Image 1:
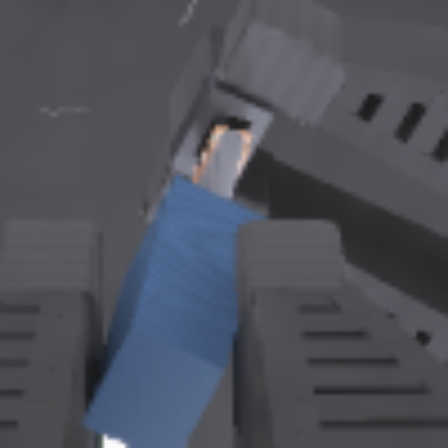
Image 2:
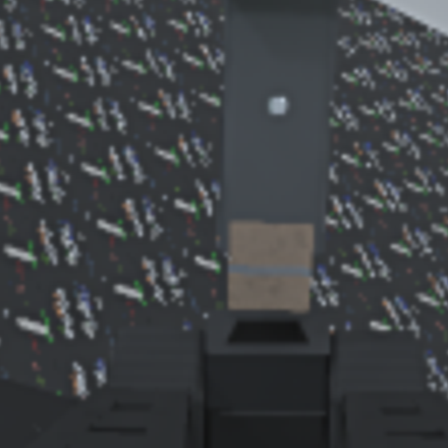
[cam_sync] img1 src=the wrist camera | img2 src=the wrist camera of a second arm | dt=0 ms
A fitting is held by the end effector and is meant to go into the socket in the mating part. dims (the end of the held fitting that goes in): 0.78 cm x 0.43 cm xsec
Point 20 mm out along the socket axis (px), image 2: (270, 145)
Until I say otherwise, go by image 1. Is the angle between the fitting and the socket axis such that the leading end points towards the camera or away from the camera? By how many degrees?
6.0 degrees away
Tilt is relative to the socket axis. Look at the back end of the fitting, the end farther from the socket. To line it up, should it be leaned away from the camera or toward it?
Away
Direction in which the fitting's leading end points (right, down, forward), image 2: [-0.05, 0.91, 0.41]
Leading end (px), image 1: (222, 153)
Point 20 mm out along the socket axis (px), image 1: (226, 211)
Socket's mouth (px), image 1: (221, 141)
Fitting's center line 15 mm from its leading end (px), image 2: (274, 152)
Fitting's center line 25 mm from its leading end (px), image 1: (201, 225)
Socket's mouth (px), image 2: (267, 331)
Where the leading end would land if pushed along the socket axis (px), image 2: (267, 332)
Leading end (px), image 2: (267, 301)
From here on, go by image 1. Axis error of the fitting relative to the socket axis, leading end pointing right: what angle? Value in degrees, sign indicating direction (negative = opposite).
6.4
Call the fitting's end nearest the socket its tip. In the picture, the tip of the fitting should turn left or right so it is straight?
left
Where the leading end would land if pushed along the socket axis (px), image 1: (221, 142)
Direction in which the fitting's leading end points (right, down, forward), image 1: [0.09, -0.35, 0.93]
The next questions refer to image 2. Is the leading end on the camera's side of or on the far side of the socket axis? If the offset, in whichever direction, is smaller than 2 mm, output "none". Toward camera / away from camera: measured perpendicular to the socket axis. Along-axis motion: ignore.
none
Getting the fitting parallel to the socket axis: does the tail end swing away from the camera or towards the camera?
Towards
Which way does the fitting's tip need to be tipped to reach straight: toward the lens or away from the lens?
Away from the lens, by 8.6°.
